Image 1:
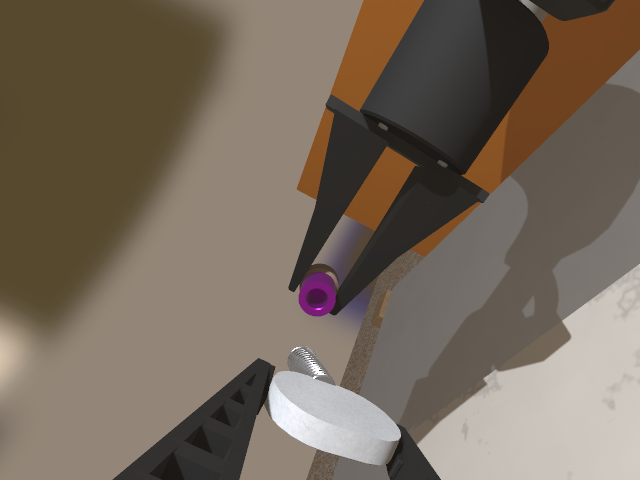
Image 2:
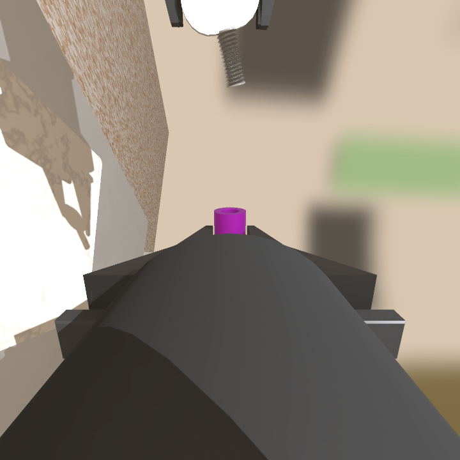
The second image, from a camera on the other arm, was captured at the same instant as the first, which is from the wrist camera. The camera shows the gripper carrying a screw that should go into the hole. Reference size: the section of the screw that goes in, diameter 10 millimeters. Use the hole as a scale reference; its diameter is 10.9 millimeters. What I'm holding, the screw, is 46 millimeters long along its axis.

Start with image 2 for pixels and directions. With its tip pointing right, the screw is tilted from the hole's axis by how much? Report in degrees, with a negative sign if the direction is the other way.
13

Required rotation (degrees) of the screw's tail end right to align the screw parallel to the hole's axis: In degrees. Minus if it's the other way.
13

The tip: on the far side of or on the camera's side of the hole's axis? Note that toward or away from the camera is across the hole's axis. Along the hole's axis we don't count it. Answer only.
Camera's side

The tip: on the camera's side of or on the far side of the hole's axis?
Camera's side

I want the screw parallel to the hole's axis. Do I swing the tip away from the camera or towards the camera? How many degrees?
Towards, 16°
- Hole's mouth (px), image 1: (316, 299)
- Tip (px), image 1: (301, 359)
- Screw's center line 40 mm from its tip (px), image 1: (340, 428)
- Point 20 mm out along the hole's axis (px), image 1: (314, 314)
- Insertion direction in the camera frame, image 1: [0.05, -0.20, 0.98]
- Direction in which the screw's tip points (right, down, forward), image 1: [-0.28, -0.08, 0.96]
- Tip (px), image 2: (236, 85)
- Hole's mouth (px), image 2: (229, 210)
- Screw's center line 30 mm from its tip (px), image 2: (222, 10)
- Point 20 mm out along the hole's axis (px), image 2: (229, 176)
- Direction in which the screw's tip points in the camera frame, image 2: [0.22, 0.82, 0.53]
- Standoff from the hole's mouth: 66.1 mm
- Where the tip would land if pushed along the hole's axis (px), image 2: (235, 211)
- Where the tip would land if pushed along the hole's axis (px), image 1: (314, 292)

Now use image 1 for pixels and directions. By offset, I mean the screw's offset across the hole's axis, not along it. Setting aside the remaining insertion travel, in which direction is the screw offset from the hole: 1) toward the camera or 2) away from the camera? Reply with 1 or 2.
1

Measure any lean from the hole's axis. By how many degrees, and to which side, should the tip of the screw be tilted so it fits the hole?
18° to the right

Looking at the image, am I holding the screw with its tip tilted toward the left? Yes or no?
Yes
